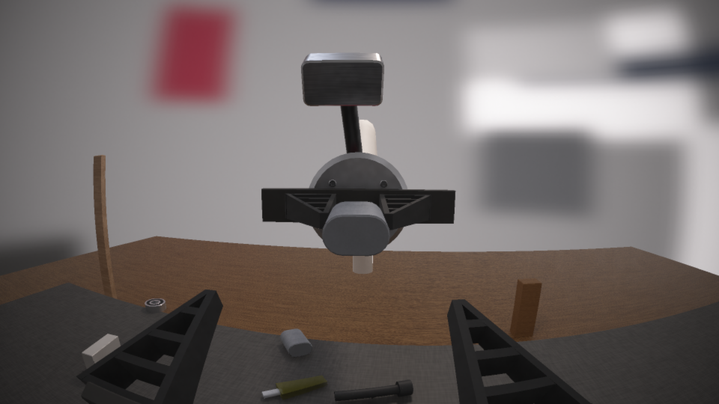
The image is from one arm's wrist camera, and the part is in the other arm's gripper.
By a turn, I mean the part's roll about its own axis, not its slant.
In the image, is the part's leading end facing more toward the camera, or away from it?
Toward

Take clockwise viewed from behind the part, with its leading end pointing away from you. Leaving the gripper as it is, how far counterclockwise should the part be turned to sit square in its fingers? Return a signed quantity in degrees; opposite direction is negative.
0
